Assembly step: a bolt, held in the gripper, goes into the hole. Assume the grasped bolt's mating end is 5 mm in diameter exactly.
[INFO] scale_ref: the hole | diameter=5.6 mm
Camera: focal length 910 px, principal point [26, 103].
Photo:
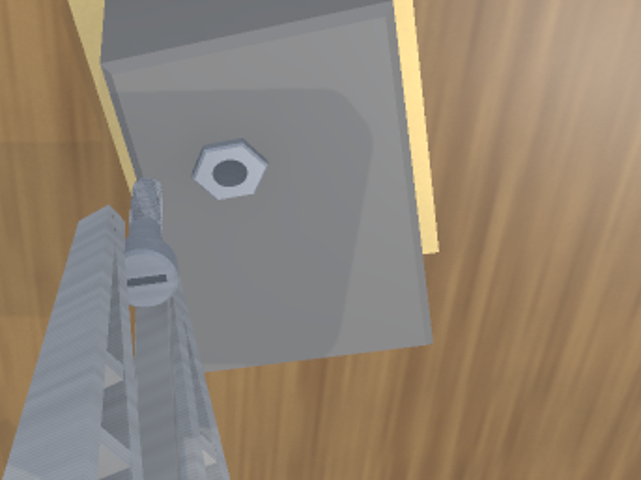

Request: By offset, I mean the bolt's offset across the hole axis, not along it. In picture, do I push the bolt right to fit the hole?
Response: Yes
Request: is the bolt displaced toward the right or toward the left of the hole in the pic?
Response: toward the left
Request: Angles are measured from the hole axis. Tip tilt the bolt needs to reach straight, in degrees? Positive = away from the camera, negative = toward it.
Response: -10°
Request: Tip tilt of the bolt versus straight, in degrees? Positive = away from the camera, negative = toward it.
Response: +10°
